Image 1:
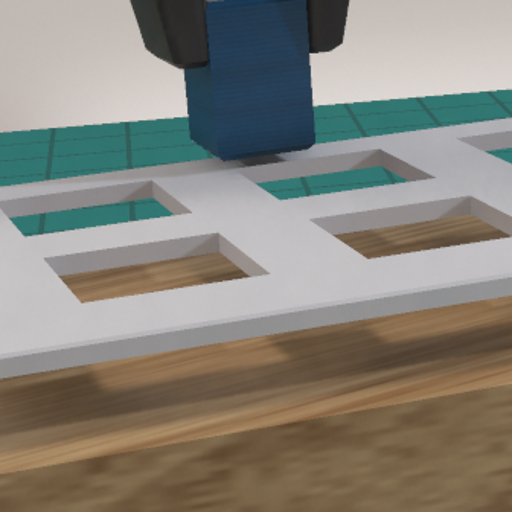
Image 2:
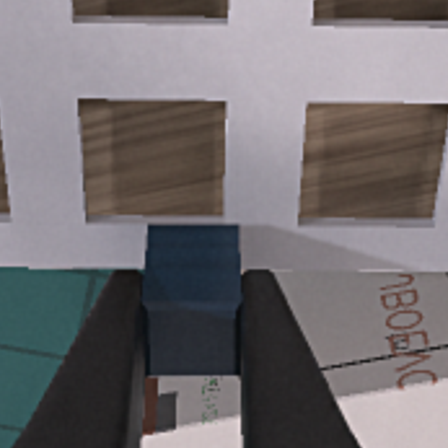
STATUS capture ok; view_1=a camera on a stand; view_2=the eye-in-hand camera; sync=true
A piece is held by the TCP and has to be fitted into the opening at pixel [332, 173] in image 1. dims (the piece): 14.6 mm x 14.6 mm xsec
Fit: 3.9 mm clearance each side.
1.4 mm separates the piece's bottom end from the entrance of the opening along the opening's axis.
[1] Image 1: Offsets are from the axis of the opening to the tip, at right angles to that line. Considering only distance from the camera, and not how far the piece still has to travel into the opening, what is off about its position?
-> It is too far from the camera
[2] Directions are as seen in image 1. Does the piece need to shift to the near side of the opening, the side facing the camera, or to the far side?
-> near
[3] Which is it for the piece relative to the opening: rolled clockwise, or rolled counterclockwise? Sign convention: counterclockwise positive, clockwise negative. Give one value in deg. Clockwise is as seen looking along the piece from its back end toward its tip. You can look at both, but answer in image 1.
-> +1
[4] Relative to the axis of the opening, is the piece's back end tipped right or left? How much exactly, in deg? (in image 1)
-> 0 degrees
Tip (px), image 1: (252, 147)
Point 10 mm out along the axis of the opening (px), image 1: (327, 101)
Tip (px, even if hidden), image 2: (194, 257)
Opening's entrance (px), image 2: (153, 164)
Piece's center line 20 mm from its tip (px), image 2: (192, 335)
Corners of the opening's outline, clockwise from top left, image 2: (77, 98), (226, 100), (223, 225), (85, 223)
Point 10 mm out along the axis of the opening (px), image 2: (150, 199)
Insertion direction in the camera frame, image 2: [0.00, -0.62, 0.78]
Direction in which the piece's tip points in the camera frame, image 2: [0.00, -0.62, 0.78]
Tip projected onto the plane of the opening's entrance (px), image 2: (194, 252)
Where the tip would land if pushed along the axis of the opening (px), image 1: (253, 157)
